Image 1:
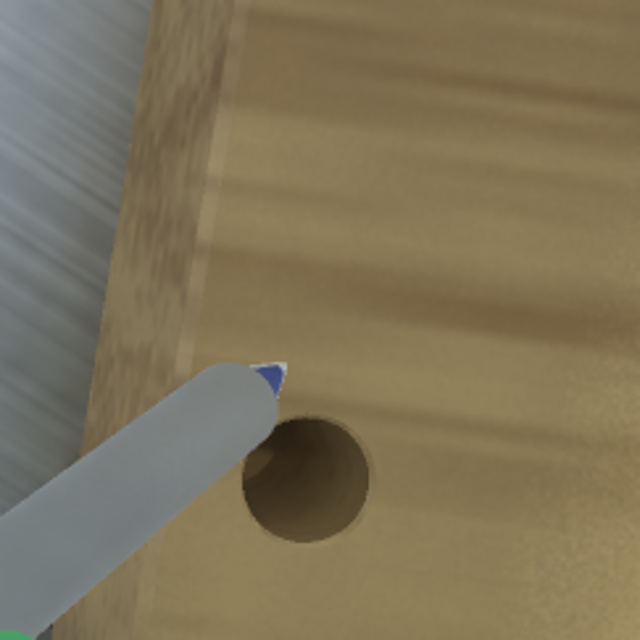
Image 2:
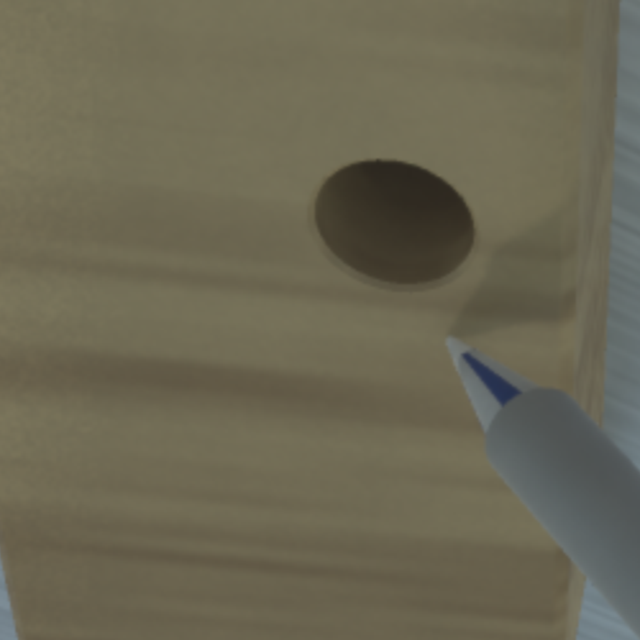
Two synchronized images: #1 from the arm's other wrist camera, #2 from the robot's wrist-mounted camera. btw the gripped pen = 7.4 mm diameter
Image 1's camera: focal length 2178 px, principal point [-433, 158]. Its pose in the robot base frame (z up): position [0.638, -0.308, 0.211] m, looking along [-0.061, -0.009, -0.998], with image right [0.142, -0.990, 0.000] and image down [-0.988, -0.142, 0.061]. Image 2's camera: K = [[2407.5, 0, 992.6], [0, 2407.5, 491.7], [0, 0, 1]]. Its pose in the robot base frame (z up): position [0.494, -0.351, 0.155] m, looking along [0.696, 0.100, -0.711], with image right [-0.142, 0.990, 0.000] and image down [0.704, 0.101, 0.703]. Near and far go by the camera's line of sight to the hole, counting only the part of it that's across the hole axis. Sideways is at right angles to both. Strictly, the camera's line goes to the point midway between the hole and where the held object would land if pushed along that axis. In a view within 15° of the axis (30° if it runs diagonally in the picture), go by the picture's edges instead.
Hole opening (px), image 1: [307, 481]
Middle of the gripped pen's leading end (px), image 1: [283, 365]
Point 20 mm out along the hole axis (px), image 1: [392, 533]
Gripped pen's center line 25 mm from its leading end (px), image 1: [190, 439]
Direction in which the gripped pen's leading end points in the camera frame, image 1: [0.56, -0.15, 0.81]
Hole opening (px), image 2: [393, 226]
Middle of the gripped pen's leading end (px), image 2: [450, 340]
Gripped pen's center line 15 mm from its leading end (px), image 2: [538, 439]
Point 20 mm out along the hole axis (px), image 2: [339, 417]
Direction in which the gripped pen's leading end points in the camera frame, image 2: [-0.56, -0.50, 0.66]
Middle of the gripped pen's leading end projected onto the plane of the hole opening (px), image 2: [451, 337]
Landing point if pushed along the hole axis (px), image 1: [281, 365]
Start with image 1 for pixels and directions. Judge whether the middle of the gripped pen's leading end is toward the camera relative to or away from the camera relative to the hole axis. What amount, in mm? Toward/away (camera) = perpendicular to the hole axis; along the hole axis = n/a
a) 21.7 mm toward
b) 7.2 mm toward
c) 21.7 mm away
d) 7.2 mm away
b
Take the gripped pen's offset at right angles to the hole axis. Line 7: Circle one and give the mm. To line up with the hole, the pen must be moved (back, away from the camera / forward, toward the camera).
Back, away from the camera, 7.2 mm
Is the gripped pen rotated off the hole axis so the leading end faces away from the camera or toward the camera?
Away
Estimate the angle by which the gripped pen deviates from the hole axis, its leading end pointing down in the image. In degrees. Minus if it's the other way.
-21
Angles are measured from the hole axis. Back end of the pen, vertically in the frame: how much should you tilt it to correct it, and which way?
21°, up
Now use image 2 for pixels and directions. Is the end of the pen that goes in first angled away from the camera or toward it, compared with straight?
away
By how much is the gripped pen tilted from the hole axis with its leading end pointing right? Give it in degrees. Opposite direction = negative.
-29
